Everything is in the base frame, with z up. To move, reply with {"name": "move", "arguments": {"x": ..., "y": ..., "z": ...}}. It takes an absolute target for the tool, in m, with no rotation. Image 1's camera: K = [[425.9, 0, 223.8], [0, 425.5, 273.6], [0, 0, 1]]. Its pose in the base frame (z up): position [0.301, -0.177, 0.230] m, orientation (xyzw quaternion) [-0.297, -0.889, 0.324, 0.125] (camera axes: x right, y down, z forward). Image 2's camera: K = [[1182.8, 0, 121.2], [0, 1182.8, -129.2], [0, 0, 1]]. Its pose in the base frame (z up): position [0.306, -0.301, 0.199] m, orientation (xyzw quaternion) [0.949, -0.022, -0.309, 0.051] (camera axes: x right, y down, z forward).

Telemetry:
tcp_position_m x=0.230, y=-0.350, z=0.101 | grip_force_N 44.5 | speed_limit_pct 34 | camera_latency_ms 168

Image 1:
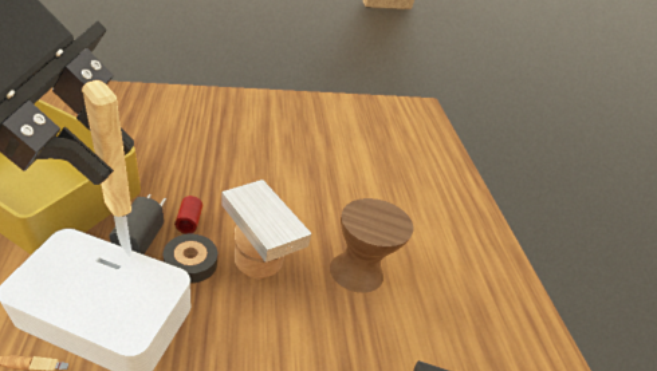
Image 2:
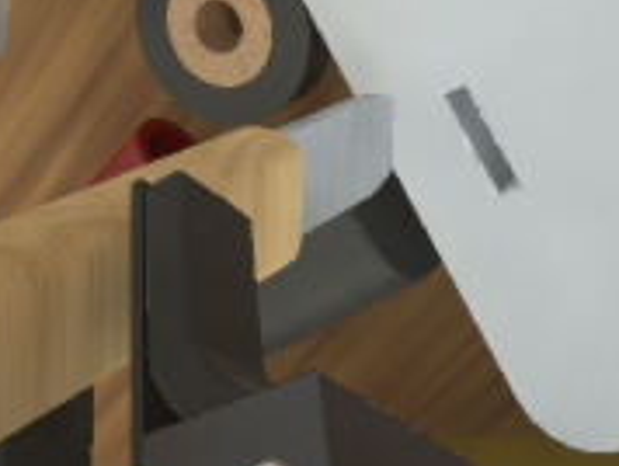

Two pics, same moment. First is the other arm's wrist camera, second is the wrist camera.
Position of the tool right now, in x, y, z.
x=0.230, y=-0.350, z=0.101
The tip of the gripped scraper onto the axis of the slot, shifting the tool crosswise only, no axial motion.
{"name": "move", "arguments": {"x": 0.242, "y": -0.351, "z": 0.101}}
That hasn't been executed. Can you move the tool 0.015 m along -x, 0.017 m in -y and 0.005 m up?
{"name": "move", "arguments": {"x": 0.215, "y": -0.367, "z": 0.106}}
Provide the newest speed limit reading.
34%
